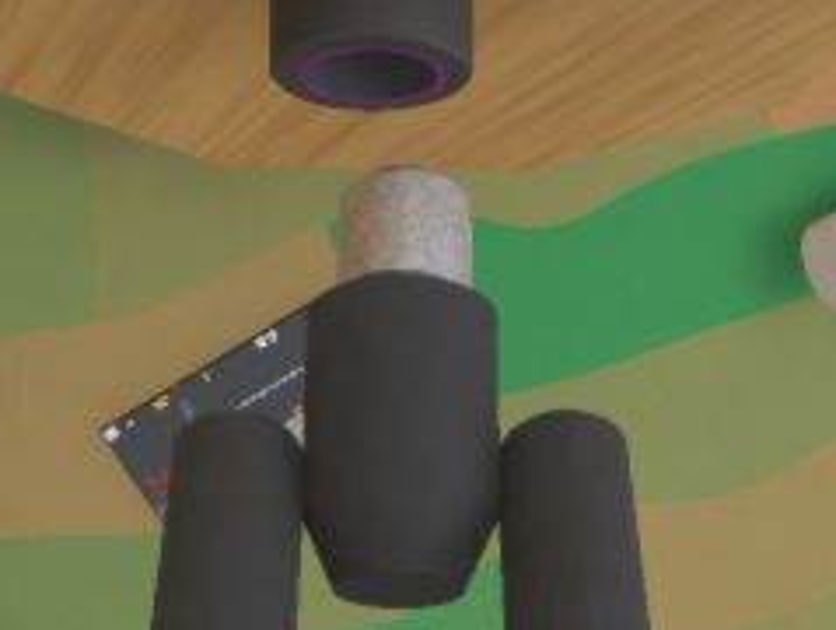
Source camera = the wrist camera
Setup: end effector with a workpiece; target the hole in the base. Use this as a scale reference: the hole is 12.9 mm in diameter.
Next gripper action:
Swing the workpiece's back end 14° away from the camera, pivoting on its leading end. Move the workpiece 3 mm left and 1 mm towards the camera. Then push it straight in.
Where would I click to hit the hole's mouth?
(371, 76)
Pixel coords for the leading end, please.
(404, 188)
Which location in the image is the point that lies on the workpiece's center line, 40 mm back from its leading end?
(398, 588)
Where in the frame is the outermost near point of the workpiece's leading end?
(404, 163)
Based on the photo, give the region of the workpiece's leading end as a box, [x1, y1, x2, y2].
[358, 164, 449, 212]
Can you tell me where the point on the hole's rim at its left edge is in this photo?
(304, 76)
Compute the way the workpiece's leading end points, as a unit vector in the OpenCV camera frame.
[0.01, -0.93, 0.36]
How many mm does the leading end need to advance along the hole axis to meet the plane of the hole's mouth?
11 mm
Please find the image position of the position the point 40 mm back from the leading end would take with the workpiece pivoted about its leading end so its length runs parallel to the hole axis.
(404, 605)
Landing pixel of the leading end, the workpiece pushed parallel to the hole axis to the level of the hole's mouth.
(403, 80)
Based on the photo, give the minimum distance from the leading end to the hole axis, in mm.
3 mm
